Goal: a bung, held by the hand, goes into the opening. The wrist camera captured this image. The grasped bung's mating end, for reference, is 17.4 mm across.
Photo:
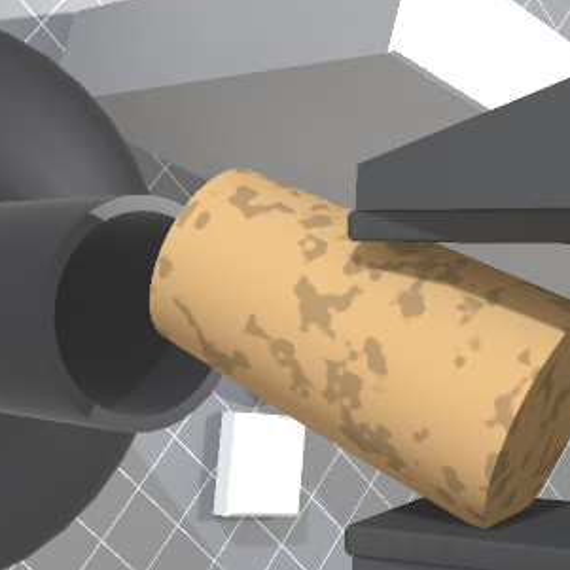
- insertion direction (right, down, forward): [-0.68, 0.00, 0.73]
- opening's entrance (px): (144, 313)
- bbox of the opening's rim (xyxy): [54, 211, 225, 417]
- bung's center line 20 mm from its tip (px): (414, 357)

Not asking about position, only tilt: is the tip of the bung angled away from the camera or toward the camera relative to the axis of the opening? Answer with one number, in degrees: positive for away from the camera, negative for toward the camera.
-22

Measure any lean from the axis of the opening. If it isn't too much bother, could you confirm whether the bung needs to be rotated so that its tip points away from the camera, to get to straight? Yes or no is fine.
Yes
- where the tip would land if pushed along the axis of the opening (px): (139, 255)

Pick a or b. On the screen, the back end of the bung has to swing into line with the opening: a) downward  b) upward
b

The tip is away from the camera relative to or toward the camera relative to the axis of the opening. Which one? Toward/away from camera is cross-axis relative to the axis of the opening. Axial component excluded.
toward
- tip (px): (210, 254)
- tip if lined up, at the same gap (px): (215, 317)

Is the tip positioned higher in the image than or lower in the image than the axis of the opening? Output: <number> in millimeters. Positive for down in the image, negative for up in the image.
-5
